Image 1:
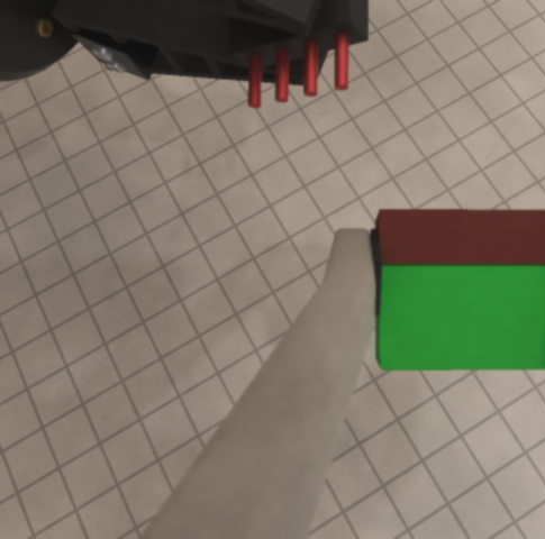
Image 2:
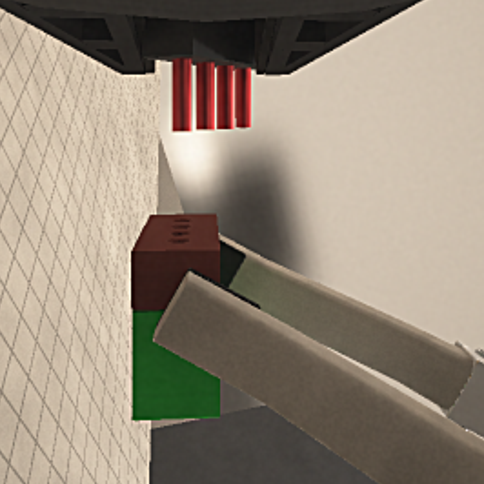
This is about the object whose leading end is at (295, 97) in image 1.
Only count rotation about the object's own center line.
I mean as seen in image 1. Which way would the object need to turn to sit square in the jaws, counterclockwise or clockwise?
Clockwise
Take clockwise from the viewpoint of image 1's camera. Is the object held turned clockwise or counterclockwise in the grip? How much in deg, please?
Counterclockwise, 28°
